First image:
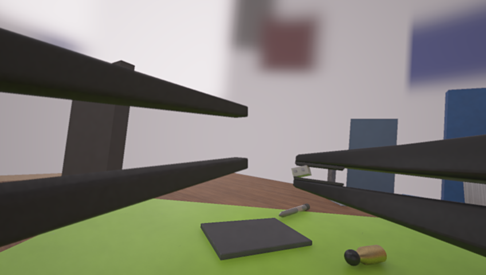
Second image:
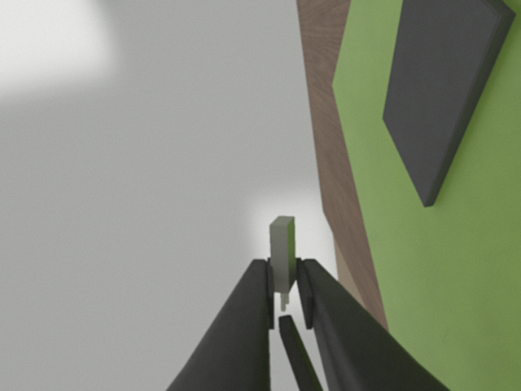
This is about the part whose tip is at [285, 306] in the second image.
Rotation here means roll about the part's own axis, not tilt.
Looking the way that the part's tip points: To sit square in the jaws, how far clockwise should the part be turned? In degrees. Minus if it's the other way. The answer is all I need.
-18
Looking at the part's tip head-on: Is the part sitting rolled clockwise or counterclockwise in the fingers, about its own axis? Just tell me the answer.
Counterclockwise
